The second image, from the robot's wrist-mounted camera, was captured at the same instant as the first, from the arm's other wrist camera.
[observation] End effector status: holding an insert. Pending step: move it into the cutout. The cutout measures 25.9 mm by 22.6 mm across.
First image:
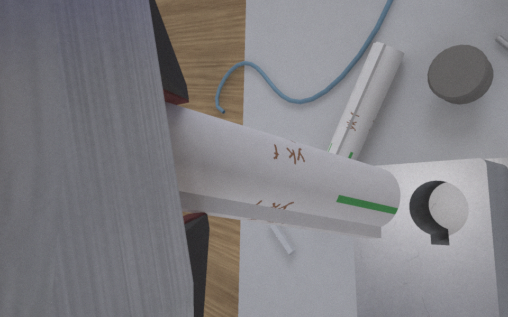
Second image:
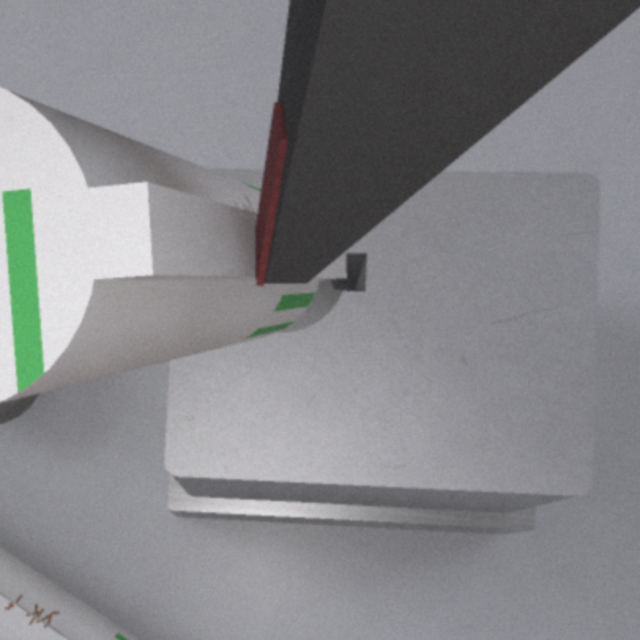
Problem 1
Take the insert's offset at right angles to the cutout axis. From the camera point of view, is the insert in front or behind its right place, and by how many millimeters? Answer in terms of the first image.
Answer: Behind, 9.3 mm
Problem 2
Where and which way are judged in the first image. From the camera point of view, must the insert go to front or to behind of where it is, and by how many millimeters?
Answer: To front, 9.3 mm
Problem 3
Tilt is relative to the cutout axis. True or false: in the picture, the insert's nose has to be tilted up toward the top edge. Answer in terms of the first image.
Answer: True
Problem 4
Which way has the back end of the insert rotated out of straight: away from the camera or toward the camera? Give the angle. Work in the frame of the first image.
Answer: Away from the camera, 13.8°
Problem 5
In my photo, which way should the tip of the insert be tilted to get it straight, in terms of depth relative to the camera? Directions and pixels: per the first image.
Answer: Away from the camera
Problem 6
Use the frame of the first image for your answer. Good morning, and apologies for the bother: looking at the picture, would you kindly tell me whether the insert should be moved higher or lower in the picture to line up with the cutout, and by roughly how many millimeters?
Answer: Lower, by 6.2 mm
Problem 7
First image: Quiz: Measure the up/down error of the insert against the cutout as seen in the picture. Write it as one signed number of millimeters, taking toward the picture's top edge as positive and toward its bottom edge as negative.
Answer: +6.2 mm
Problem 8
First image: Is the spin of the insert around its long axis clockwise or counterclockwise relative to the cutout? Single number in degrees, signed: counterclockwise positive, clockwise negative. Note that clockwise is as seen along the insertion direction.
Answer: 4.2
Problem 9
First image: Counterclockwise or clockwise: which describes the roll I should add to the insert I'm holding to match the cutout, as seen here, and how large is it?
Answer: Clockwise, 4.2°.
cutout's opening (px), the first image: (437, 208)
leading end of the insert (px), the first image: (373, 197)
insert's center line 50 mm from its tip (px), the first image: (256, 169)
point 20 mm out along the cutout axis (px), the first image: (421, 210)
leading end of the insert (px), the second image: (247, 265)
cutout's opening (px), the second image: (282, 270)
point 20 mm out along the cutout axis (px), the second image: (285, 237)
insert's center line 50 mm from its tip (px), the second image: (151, 259)
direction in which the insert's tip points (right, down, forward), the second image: [0.32, -0.16, 0.93]
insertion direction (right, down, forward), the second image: [0.14, 0.09, 0.99]
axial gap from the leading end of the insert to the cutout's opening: 39.0 mm
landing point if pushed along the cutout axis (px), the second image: (249, 323)
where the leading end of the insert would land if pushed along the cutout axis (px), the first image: (411, 195)
